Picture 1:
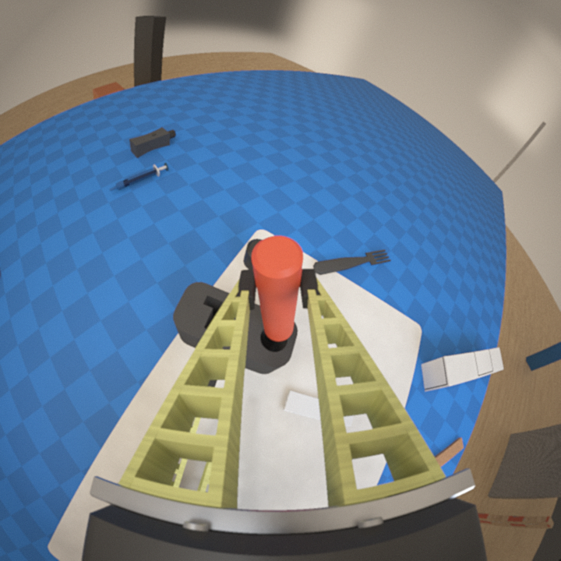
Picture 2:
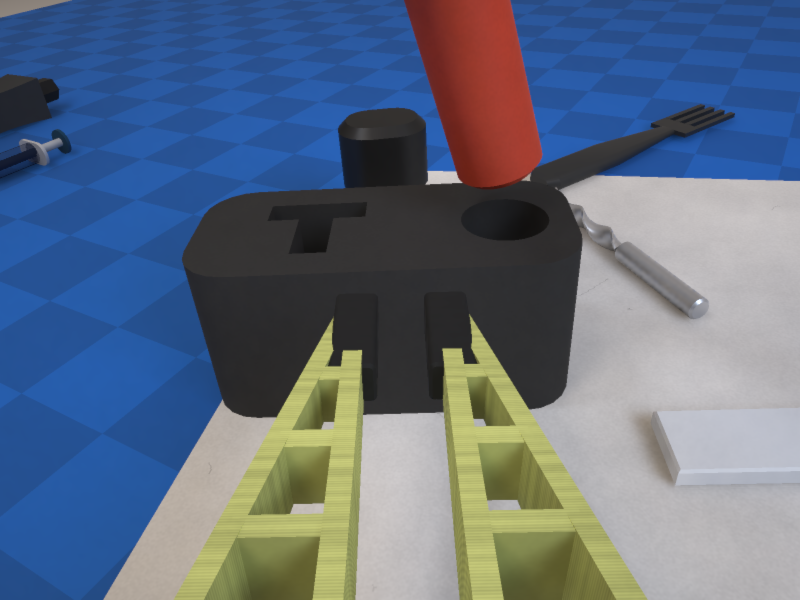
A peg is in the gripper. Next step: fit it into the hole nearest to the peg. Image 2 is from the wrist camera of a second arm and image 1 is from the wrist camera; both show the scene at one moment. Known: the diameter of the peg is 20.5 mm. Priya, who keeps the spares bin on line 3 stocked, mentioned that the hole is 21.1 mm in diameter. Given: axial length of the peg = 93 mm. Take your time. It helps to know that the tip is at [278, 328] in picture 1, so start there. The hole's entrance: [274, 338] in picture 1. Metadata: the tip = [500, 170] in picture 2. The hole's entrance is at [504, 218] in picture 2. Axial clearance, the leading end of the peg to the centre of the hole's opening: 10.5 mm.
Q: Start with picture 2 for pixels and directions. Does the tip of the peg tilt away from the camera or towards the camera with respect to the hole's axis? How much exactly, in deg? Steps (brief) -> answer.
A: If it were straight, the peg would be seen about 66° from end-on
It's seen about 61° from end-on
Its tail end leans 66 - 61 = 5° towards the camera, so its tip points away from the camera
So: Away, 5°
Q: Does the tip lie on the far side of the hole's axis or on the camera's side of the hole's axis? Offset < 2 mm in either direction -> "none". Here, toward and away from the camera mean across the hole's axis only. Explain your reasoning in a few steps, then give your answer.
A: Picture 2: tip at [500, 170], hole at [504, 218]
Picture 1: tip at [278, 328], hole at [274, 338]
Let g be the gap along the axis, d the offset away from picture 2's camera, and s the offset to the right in picture 2
s ≈ -1.3 mm
In picture 2 it looks 11.6 mm out along the axis: 0.88 g + 0.47 d = 11.6
In picture 1 it looks 7.7 mm out along the axis: 0.35 g + 0.89 d + 0.28 s = 7.7
Solving: g = 10.6 mm, d = 4.9 mm
So: Far side
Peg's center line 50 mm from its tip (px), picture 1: [278, 299]
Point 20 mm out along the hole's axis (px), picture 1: [281, 330]
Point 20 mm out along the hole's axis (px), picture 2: [507, 139]
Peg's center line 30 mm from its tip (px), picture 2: [469, 48]
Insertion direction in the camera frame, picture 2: [0.06, 0.82, 0.57]
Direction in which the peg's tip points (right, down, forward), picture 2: [0.31, 0.74, 0.60]
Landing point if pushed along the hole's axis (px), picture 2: [499, 209]
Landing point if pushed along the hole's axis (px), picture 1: [275, 332]
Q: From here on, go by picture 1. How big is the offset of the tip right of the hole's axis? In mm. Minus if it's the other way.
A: 0.8
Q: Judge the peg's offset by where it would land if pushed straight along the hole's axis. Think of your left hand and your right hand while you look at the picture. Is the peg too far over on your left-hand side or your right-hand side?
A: It's too far over on the right-hand side.
